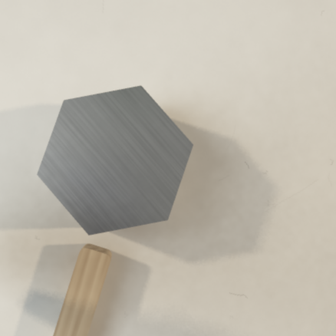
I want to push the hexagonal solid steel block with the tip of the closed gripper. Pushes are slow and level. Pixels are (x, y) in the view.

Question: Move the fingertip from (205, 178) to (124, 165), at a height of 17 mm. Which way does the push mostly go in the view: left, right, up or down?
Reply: left

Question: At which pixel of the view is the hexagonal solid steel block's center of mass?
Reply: (116, 163)

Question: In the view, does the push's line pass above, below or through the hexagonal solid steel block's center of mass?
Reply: Through it

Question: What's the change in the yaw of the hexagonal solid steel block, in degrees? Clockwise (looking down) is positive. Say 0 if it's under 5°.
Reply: 0
